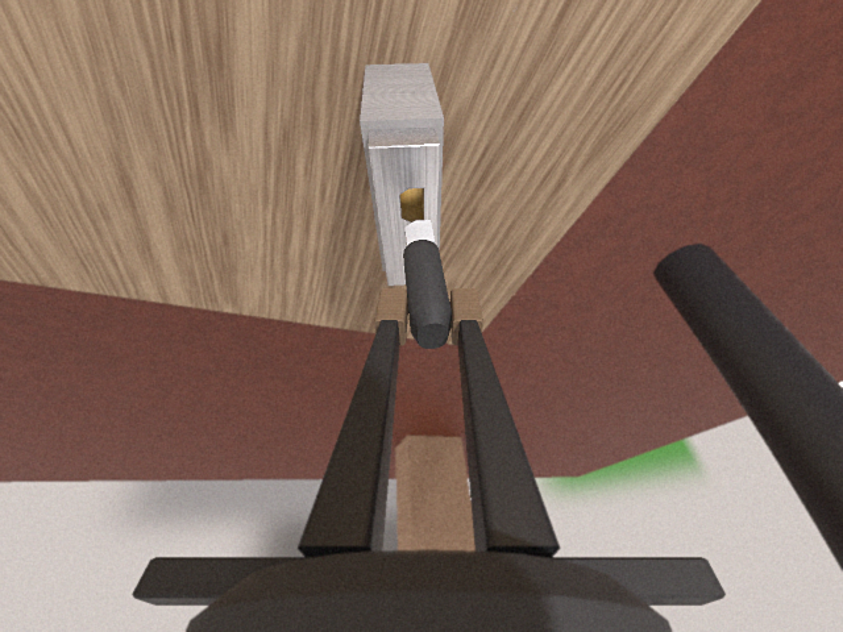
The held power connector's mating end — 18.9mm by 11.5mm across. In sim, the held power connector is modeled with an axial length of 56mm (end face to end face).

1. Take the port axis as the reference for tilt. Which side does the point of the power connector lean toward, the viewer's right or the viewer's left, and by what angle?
The viewer's left, 2°
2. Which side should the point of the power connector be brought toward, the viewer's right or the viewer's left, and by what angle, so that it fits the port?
The viewer's right, 2°
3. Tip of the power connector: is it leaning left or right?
Left.
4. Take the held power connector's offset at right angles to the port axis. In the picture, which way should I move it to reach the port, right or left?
left
